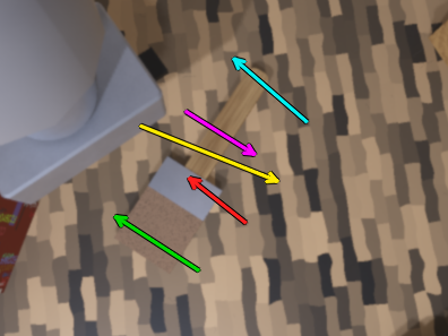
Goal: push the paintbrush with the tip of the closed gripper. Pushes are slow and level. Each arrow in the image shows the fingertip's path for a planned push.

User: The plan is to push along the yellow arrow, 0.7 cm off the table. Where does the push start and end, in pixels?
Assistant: From [141, 126] to [276, 180]

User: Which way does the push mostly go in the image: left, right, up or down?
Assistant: right

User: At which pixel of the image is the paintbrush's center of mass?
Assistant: [191, 180]

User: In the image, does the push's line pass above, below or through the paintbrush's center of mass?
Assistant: Above it

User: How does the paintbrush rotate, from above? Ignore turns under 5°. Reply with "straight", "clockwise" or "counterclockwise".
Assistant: clockwise
